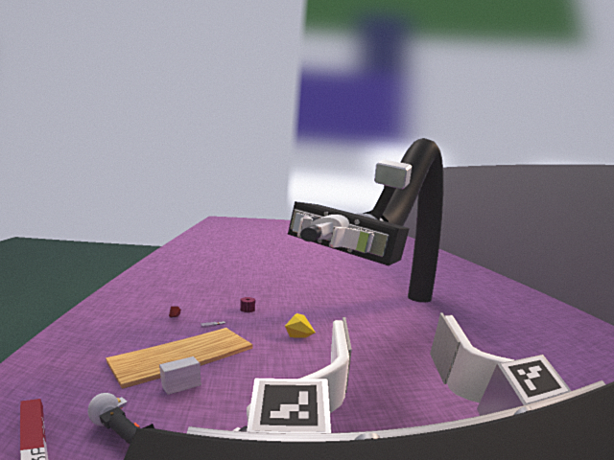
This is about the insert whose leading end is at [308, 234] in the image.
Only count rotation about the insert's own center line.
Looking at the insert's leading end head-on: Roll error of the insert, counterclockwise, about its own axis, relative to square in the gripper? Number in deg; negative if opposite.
23.6
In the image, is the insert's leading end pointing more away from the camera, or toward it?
Toward
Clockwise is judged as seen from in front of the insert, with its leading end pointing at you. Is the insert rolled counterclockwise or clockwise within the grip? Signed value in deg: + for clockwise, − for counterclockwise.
-23.6
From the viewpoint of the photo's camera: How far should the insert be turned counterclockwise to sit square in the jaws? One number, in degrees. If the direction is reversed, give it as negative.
-23.6
